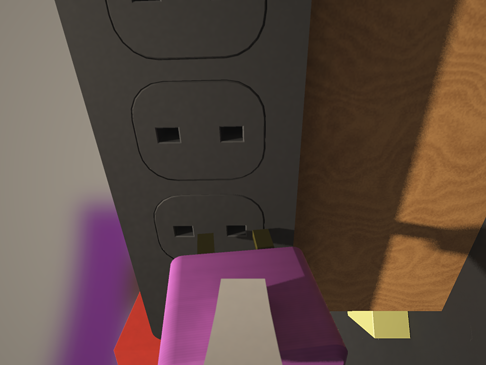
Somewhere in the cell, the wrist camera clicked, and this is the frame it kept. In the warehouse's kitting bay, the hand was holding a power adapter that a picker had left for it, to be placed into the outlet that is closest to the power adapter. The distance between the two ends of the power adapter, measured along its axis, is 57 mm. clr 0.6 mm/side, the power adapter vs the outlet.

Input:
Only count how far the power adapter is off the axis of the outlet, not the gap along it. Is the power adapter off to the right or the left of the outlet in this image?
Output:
The right

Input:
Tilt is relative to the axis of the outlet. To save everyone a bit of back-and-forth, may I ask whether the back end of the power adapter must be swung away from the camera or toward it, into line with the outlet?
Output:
Away

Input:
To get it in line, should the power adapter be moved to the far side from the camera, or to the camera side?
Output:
To the far side from the camera, 2.6 mm.

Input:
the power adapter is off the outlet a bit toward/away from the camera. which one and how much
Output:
toward, 2.6 mm

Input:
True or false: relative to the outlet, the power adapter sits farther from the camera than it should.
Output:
False

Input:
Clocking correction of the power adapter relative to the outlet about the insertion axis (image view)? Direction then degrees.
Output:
CCW 2 deg

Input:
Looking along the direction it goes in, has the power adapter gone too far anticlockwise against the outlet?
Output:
No

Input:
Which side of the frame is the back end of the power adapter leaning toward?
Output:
Right

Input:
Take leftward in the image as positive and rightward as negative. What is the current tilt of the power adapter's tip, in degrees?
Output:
8°
